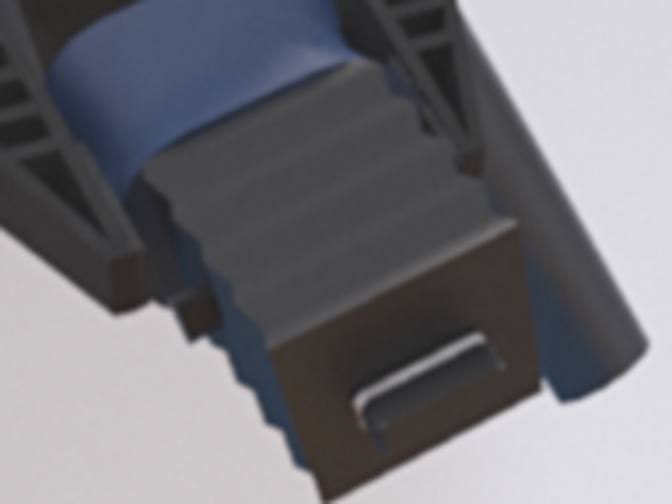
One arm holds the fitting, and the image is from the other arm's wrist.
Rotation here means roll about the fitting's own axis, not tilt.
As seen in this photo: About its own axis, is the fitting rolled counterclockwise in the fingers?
Yes
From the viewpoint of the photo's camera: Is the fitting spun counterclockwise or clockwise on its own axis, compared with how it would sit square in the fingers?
Counterclockwise
